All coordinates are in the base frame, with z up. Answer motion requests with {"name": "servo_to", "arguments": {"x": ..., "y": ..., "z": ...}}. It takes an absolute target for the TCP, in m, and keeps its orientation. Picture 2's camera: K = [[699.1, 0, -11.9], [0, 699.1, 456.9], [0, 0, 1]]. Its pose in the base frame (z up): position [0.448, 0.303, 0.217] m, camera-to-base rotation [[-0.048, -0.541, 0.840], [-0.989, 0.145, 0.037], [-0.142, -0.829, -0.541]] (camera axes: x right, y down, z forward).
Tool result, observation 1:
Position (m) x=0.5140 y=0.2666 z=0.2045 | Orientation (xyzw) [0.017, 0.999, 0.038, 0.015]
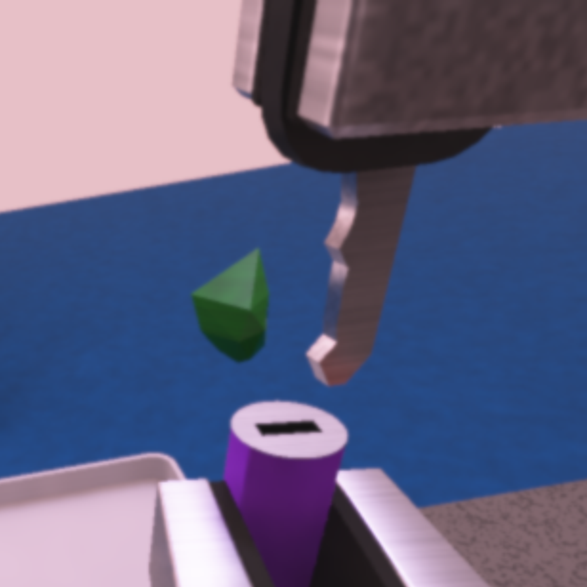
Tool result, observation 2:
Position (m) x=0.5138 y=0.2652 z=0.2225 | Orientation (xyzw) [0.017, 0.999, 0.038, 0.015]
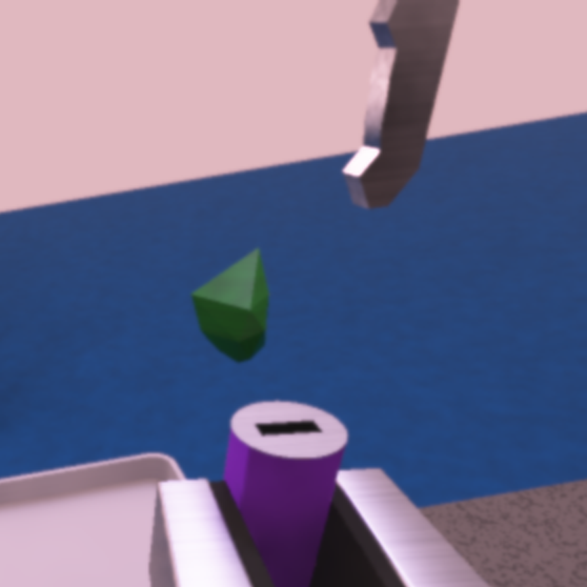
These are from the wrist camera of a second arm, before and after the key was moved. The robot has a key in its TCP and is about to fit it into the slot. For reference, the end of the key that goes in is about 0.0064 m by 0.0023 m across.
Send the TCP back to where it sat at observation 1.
{"name": "servo_to", "arguments": {"x": 0.5140, "y": 0.2666, "z": 0.2045}}
